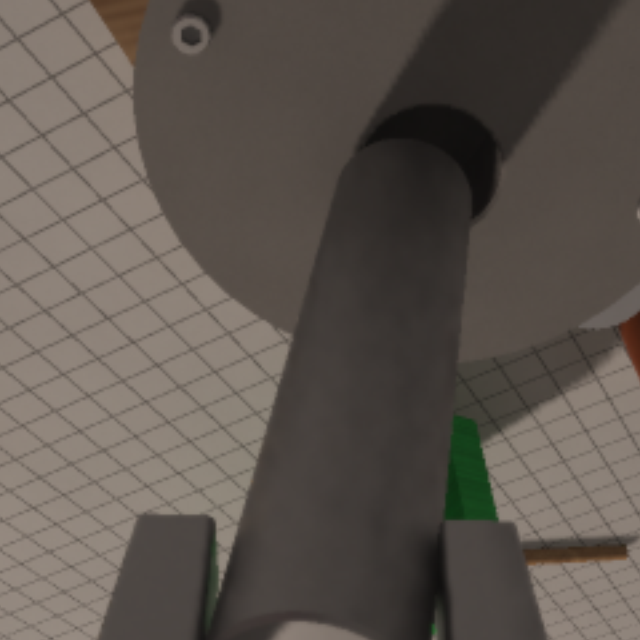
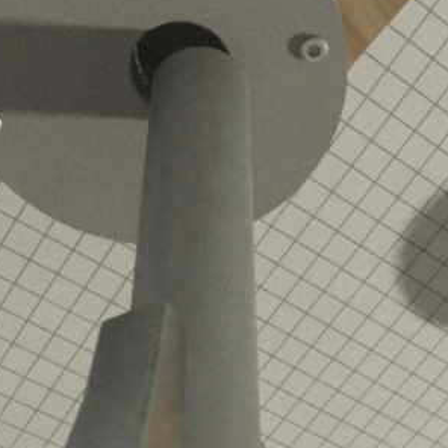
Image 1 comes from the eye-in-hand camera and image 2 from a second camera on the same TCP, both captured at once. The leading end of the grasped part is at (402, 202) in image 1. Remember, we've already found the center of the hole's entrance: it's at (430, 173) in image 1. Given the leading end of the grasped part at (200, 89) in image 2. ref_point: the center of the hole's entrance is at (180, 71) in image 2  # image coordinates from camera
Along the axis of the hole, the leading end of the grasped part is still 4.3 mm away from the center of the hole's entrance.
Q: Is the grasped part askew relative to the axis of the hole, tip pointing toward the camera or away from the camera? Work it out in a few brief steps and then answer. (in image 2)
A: If it were straight, the grasped part would be seen about 27° from end-on
It's seen about 34° from end-on
Its tail end leans 34 - 27 = 7° away from the camera, so its tip points toward the camera
=> toward
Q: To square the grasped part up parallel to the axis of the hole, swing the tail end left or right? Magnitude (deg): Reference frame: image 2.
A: left, 2 degrees
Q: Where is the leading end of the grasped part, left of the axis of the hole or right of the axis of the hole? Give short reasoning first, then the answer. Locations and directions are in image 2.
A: Tip at (200, 89), hole at (180, 71)
Gap along the axis ≈ 4.3 mm
Pushed straight in, it lands at (200, 81)
Its miss has a component of 21.5 px right
Scale that way ≈ 4.08 px/mm
Offset = 21.5 / 4.08 = 5.3 mm
=> right
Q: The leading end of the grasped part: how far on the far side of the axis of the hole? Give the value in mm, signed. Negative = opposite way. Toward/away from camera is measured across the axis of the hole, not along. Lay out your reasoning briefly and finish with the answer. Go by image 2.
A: Image 2: tip at (200, 89), hole at (180, 71)
Image 1: tip at (402, 202), hole at (430, 173)
Let g be the gap along the axis, d the offset away from image 2's camera, and s the offset to the right in image 2
s ≈ 5.3 mm
In image 2 it looks 3.7 mm out along the axis: 0.43 g + 0.9 d - 0.03 s = 3.7
In image 1 it looks 4.3 mm out along the axis: 0.47 g - 0.57 d + 0.67 s = 4.3
Solving: g = 4.3 mm, d = 2.2 mm
=> 2.2
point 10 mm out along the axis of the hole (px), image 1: (432, 202)
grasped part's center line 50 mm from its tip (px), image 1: (372, 365)
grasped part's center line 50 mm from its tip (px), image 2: (195, 229)
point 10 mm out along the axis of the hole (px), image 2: (178, 90)
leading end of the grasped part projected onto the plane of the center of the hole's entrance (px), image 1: (402, 190)
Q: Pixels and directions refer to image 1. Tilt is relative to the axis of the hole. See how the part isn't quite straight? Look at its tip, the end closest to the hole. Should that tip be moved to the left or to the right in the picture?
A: Left
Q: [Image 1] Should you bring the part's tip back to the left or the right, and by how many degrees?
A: The left, 6°
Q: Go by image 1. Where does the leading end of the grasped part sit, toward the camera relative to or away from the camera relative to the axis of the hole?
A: away
